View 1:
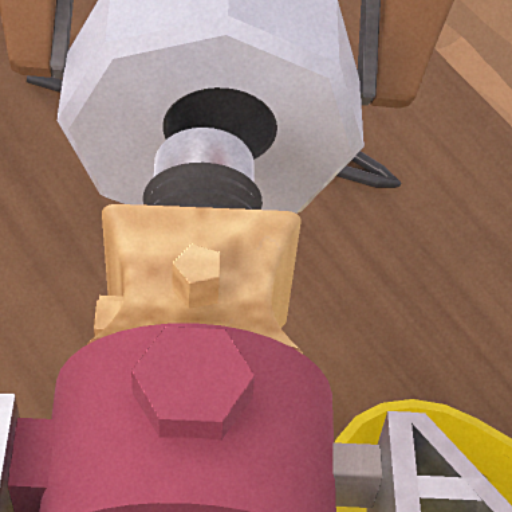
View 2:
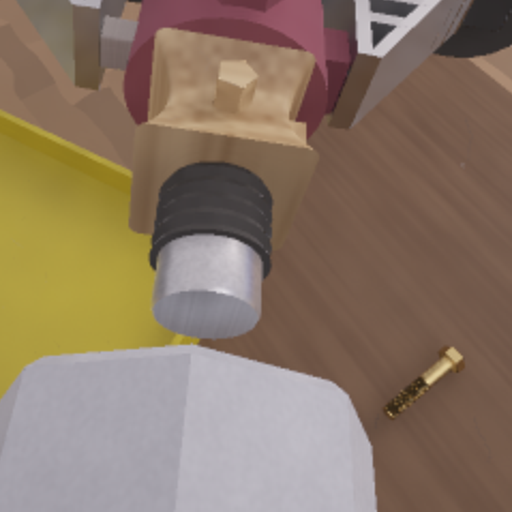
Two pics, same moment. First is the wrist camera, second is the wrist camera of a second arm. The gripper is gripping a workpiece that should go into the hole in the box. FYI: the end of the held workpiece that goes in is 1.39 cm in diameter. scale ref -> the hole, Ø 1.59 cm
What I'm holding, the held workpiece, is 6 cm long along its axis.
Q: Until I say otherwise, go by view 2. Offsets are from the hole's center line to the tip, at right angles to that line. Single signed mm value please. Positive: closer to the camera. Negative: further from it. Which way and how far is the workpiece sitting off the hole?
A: 4
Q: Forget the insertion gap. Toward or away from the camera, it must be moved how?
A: Away from the camera
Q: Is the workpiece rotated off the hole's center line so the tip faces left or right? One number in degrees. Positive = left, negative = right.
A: 0.0
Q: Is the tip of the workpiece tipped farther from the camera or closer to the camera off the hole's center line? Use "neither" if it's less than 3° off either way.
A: neither
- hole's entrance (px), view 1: (219, 128)
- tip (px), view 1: (204, 160)
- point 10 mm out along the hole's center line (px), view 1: (217, 180)
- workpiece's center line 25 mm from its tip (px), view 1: (197, 307)
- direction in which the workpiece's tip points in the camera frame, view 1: [0.05, -0.81, 0.59]
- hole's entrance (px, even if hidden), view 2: (176, 407)
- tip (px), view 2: (205, 316)
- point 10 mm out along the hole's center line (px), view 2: (185, 330)
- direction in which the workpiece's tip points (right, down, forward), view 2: [-0.05, 0.77, -0.64]
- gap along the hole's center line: 10 mm
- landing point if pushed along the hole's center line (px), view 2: (197, 397)
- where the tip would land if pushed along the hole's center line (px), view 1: (206, 107)
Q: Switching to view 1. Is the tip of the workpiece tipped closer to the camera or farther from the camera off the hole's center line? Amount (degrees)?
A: 0.0°
